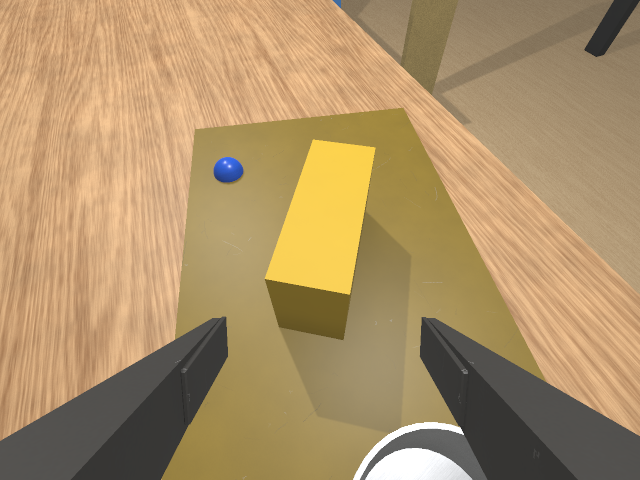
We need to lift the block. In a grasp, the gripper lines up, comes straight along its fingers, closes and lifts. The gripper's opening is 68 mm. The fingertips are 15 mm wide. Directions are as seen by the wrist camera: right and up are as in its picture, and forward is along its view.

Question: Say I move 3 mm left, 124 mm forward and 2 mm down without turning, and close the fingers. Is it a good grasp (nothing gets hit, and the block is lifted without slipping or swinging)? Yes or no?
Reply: No
